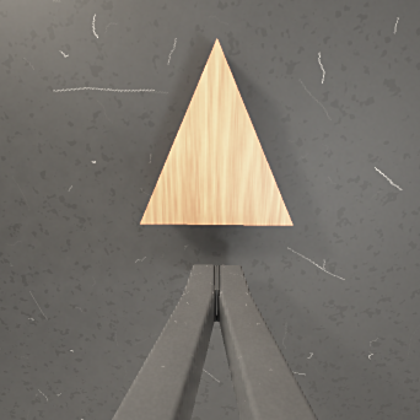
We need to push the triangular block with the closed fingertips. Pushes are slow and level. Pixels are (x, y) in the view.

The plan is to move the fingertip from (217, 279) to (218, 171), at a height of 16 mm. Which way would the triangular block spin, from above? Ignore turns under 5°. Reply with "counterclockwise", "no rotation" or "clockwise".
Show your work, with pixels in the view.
In the view, it goes mostly up.
The center of mass is at (216, 164).
The push's line passes through the center of mass.
Pushing up, through the center of mass, slides it with almost no turn.
Answer: no rotation
